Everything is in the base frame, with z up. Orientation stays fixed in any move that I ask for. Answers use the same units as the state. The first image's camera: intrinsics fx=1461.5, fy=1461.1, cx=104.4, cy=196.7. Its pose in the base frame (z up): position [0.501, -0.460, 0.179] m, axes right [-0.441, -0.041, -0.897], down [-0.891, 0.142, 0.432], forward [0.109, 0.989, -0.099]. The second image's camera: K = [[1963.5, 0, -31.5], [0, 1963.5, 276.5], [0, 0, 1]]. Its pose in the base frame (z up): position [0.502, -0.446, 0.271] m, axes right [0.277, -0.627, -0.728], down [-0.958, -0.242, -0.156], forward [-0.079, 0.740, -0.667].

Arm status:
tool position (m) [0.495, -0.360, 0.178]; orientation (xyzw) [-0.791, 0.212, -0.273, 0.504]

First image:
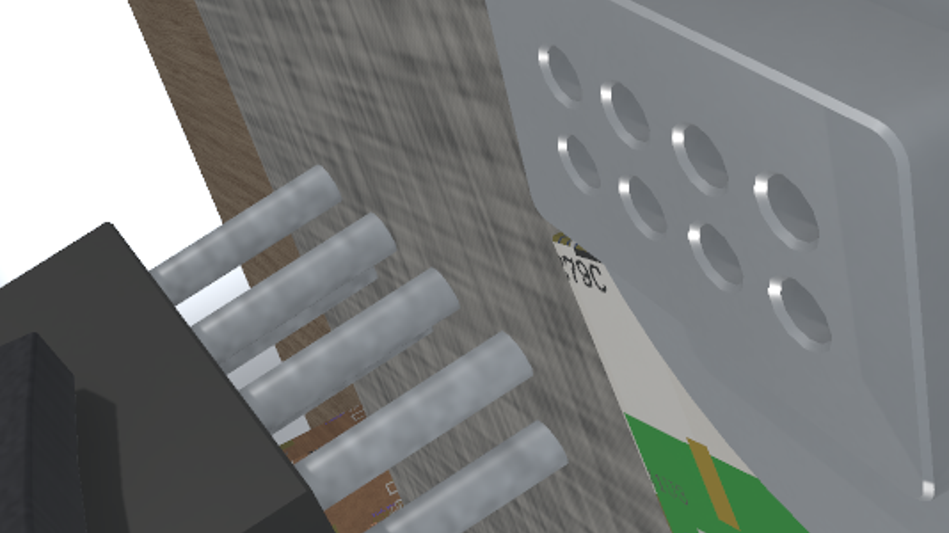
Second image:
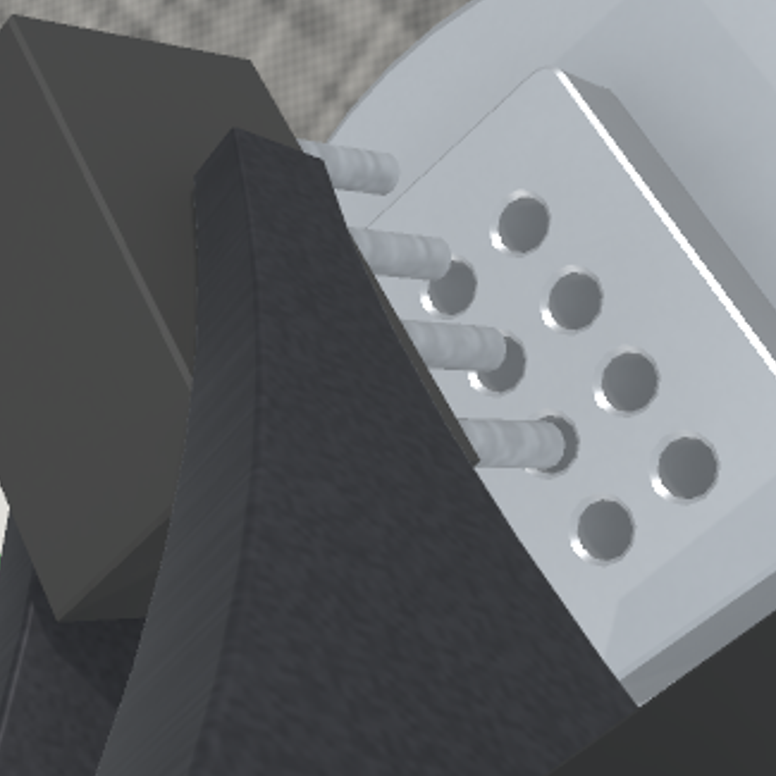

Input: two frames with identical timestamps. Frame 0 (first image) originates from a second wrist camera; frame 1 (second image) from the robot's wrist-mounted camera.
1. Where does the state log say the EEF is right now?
[0.495, -0.360, 0.178]
